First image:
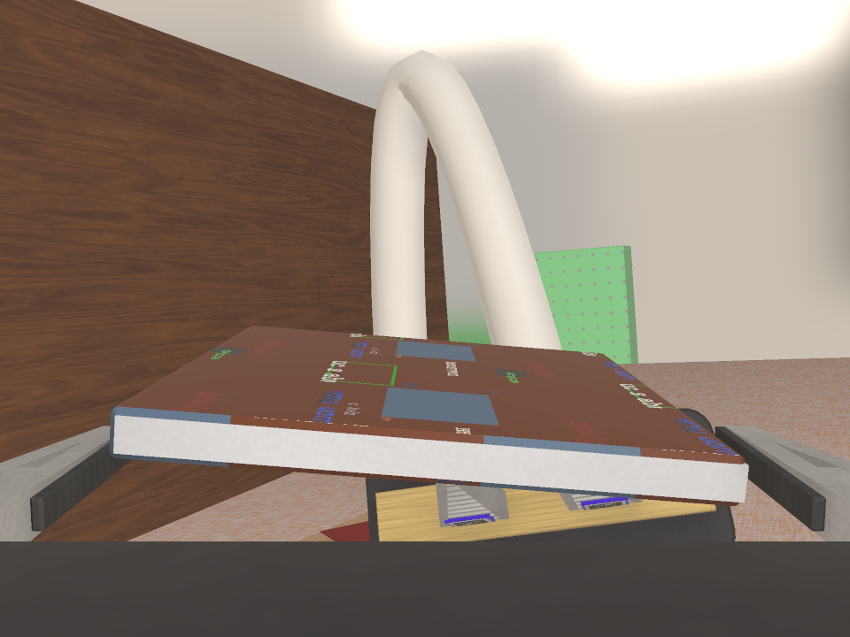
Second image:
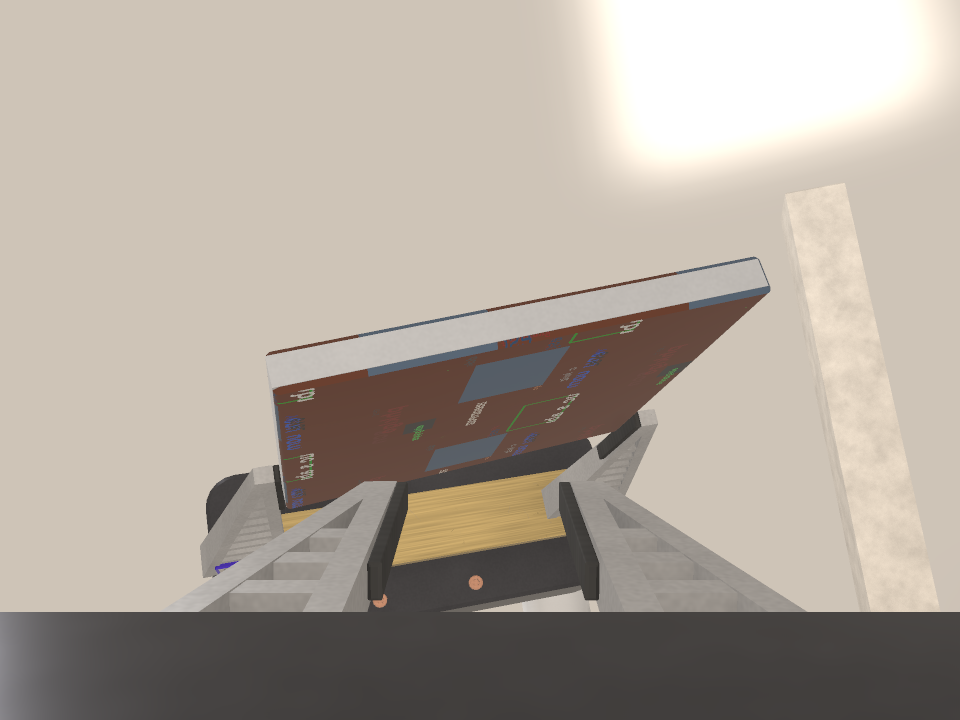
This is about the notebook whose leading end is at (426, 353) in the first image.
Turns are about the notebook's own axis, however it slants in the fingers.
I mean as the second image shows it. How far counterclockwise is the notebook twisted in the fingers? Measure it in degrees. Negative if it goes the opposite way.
5
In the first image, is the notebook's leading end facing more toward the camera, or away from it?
away
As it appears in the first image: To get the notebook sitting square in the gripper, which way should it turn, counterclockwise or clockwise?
counterclockwise
